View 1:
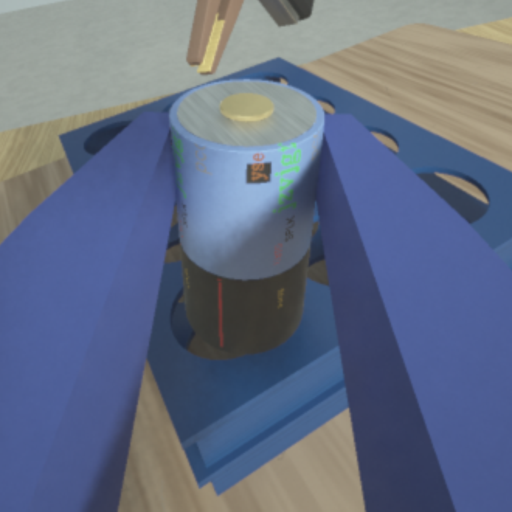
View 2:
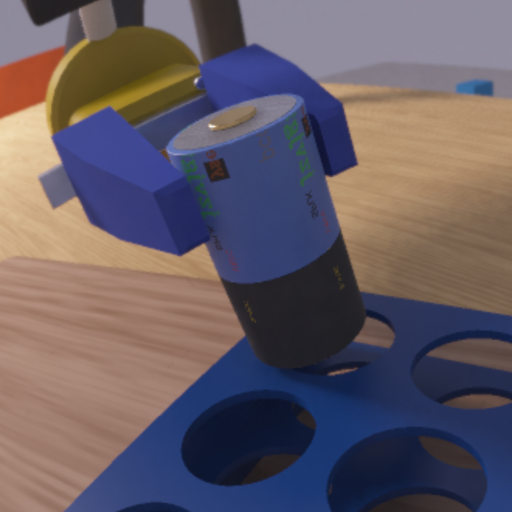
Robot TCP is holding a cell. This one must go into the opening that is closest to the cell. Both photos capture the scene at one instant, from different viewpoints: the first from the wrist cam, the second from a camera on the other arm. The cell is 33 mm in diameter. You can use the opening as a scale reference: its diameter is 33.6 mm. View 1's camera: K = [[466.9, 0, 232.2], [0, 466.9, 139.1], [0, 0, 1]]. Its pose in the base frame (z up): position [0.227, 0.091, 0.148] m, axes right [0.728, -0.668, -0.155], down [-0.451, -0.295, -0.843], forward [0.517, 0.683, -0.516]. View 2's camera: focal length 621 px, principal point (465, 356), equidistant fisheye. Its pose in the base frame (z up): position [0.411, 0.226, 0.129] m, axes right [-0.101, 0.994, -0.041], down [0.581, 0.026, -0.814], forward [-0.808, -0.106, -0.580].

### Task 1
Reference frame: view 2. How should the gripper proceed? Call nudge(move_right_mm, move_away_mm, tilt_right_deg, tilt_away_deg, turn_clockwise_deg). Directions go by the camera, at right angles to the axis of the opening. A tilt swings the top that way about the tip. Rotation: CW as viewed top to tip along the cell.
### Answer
nudge(6.8, -0.2, 8, 4, 0)

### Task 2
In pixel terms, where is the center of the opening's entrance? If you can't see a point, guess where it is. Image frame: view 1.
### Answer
(225, 307)

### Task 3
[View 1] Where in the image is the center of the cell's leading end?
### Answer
(244, 302)

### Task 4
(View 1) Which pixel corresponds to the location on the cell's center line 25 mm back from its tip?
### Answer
(245, 235)

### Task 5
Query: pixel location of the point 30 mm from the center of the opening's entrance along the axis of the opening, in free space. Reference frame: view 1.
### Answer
(207, 231)

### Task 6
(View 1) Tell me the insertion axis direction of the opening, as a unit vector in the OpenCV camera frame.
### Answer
[0.16, 0.84, 0.52]

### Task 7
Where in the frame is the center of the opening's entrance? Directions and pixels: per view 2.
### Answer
(335, 338)

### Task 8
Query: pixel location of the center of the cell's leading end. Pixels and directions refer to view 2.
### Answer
(308, 328)

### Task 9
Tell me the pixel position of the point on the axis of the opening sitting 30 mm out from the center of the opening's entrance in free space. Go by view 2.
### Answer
(318, 240)

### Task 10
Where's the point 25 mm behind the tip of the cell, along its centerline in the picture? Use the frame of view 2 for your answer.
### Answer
(279, 251)

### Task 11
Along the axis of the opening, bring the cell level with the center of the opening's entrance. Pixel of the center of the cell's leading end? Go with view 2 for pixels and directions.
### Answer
(311, 343)

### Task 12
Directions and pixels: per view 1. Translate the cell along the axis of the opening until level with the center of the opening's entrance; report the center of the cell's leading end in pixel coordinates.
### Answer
(246, 313)

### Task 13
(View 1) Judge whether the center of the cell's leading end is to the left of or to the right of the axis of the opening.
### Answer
right

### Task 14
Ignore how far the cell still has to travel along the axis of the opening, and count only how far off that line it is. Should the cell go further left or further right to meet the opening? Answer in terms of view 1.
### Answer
left

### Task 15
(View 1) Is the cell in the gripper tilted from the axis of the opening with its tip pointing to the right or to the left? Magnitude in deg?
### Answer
9° left
